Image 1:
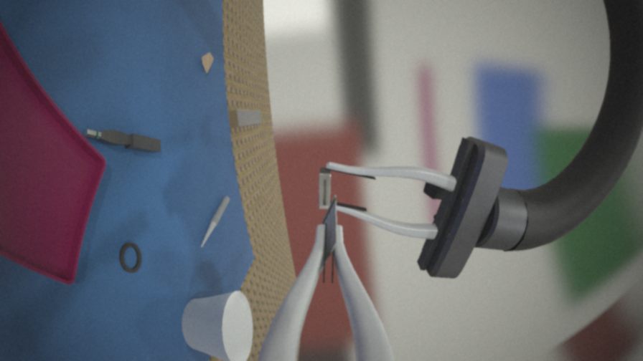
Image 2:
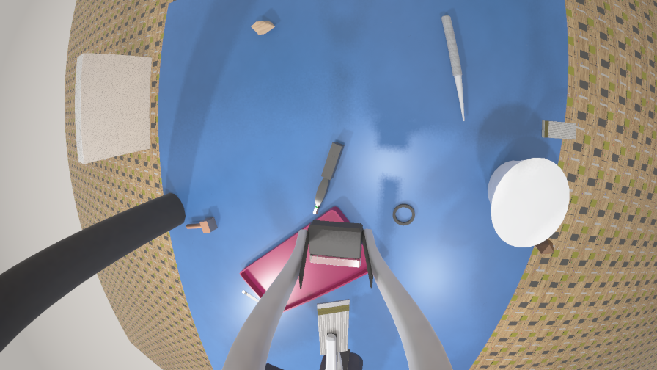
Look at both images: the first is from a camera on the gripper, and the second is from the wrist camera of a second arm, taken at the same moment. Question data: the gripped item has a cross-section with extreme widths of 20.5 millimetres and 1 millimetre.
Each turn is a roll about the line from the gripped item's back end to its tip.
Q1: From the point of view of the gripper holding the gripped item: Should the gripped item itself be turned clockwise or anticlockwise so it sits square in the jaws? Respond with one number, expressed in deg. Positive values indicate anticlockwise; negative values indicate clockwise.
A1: 23
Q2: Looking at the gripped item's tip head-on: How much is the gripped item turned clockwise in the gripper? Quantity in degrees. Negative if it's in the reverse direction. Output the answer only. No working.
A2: -23
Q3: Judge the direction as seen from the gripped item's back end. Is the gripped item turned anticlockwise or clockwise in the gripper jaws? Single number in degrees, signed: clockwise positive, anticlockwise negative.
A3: 23
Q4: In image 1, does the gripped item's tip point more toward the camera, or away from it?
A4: away
